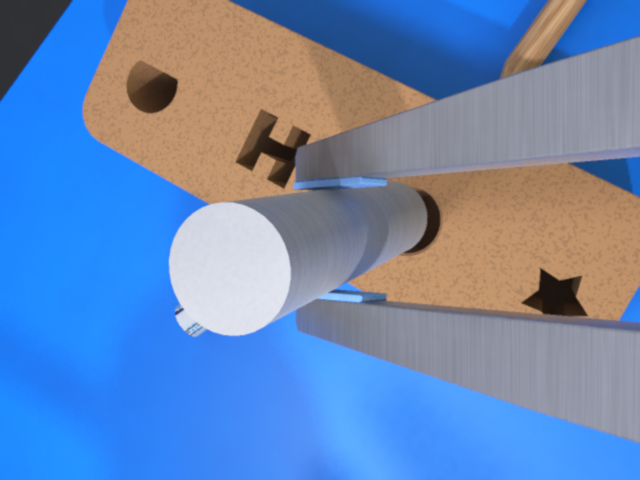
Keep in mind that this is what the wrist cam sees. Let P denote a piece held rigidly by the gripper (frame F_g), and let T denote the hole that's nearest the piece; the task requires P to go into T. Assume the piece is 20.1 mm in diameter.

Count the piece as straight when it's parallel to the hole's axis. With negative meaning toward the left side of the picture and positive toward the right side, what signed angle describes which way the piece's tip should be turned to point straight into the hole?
-3°
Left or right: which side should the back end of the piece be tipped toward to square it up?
Right
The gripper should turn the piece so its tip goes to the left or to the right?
So the tip goes to the left.
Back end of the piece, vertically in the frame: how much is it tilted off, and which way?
6°, down
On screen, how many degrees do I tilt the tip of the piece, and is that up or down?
6°, down
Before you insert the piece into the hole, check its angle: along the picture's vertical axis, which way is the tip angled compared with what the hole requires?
Up
